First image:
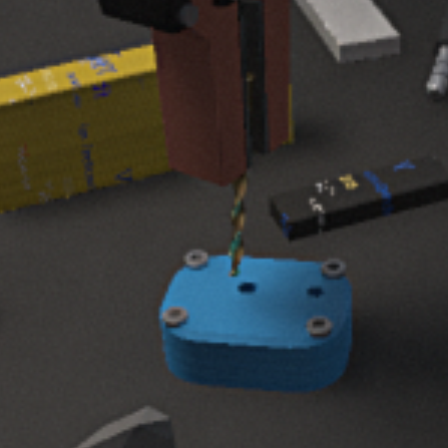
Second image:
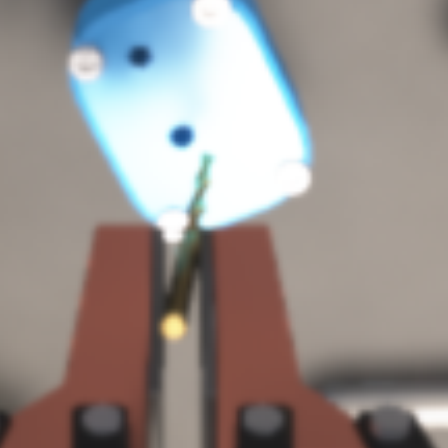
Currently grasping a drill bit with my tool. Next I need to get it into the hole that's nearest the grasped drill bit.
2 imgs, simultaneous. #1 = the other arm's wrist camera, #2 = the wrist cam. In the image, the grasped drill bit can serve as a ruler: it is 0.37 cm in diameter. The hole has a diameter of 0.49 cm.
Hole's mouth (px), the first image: (248, 287)
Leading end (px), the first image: (234, 274)
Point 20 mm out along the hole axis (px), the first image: (243, 221)
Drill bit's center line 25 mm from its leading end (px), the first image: (239, 185)
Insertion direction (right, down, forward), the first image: [-0.01, 0.79, 0.61]
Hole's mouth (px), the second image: (181, 137)
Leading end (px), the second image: (209, 156)
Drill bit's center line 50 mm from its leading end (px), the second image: (175, 314)
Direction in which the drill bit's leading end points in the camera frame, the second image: [0.11, -0.47, 0.88]
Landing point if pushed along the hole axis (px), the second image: (208, 137)
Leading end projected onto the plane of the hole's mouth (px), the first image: (236, 297)
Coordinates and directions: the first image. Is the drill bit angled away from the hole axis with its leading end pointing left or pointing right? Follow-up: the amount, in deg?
Left, 6.5°
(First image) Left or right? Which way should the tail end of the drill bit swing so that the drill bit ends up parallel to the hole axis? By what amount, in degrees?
Left, 6.5°
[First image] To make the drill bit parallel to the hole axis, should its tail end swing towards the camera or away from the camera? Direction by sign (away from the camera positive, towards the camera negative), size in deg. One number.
-4.0
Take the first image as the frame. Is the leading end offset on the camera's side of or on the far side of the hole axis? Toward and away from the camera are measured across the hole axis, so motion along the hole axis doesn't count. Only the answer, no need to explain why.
Camera's side
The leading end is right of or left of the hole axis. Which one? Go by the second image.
Right
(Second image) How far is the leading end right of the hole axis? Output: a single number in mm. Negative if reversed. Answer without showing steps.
5
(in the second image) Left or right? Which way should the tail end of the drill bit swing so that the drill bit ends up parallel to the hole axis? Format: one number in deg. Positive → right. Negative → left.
7.1
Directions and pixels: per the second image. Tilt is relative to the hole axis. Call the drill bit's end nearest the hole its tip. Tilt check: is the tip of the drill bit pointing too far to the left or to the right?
right
